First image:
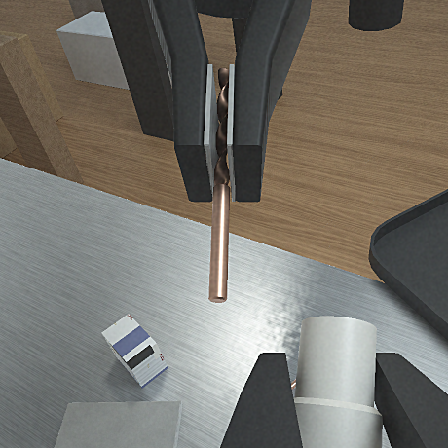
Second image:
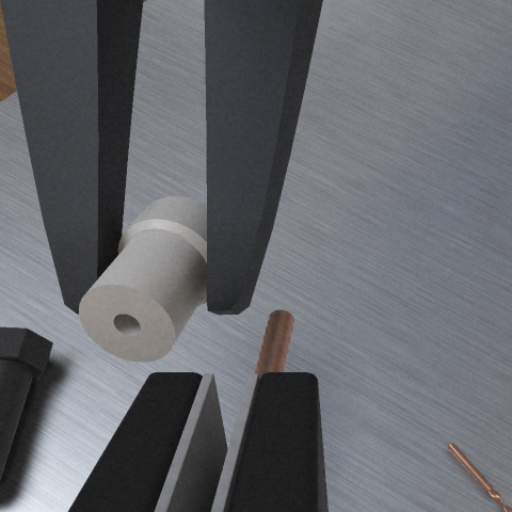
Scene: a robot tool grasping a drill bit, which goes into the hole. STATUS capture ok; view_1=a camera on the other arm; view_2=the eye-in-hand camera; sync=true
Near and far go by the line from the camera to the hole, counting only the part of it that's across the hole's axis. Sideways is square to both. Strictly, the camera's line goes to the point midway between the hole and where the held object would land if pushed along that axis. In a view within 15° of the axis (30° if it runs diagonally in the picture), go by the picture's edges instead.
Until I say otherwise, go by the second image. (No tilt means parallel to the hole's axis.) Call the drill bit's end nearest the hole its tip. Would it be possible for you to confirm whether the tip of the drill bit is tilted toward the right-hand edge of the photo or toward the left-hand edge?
It is tilted toward the left-hand edge.

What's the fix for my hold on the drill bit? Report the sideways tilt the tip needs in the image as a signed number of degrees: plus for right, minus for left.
5°

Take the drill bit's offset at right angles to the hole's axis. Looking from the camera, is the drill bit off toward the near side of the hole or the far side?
Near side

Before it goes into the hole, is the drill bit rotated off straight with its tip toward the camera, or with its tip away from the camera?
It's rotated with its tip away from the camera.

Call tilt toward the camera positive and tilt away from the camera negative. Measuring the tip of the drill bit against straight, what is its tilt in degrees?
-5°

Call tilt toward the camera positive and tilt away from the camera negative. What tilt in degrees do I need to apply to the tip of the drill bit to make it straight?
+5°

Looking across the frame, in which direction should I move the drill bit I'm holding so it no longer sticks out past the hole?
To the left.
